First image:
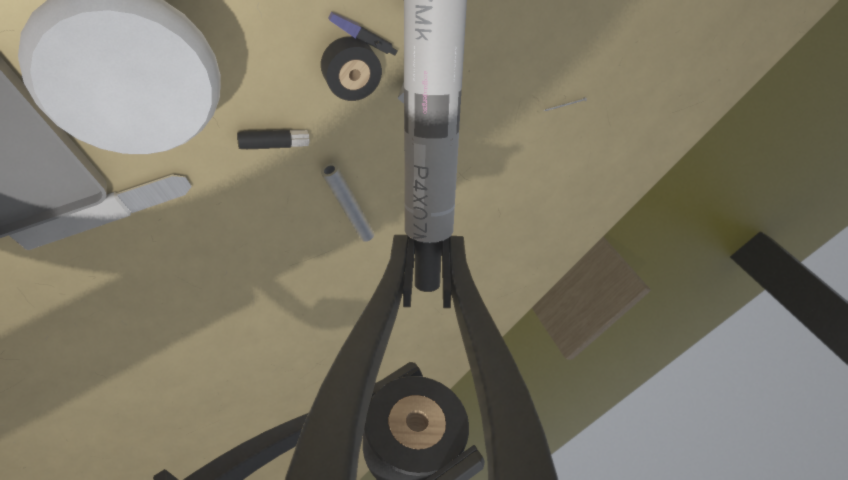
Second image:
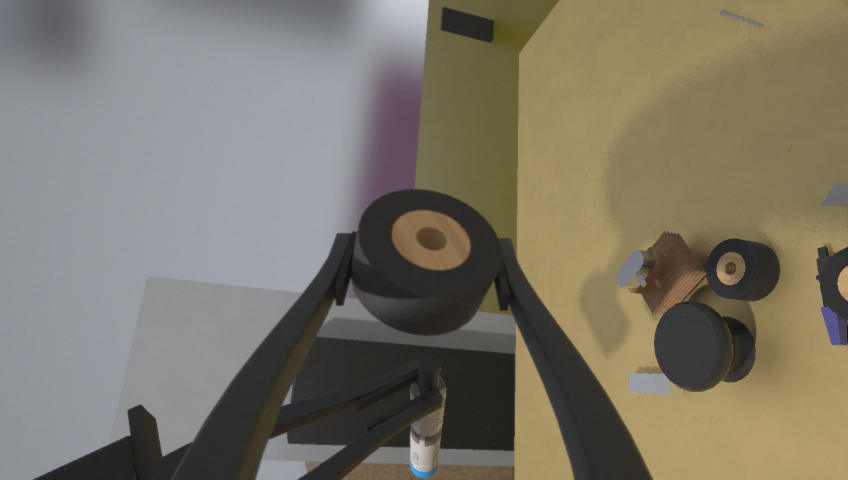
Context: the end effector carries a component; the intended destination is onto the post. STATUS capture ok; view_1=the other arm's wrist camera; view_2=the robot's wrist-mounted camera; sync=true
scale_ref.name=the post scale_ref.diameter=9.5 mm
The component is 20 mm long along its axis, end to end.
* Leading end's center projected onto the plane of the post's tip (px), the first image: (419, 298)
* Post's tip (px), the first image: (427, 284)
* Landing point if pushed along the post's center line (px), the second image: (415, 376)
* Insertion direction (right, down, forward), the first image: [0.02, -0.86, -0.52]
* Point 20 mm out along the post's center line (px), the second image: (431, 337)
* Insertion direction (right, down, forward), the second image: [-0.02, 0.70, 0.72]
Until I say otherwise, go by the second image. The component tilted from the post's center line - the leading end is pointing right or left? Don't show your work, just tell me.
Left
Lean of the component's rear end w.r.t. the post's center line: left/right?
Right
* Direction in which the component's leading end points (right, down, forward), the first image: [0.12, -0.75, -0.65]
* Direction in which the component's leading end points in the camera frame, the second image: [-0.22, 0.67, 0.71]
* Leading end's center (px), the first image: (417, 420)
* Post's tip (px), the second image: (430, 363)
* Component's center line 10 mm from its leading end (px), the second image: (424, 259)
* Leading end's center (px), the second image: (417, 278)
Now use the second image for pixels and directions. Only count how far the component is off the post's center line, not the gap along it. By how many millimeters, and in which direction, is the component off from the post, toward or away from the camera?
6.5 mm toward the camera
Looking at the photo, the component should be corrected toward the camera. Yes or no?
No
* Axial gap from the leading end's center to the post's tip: 65.2 mm
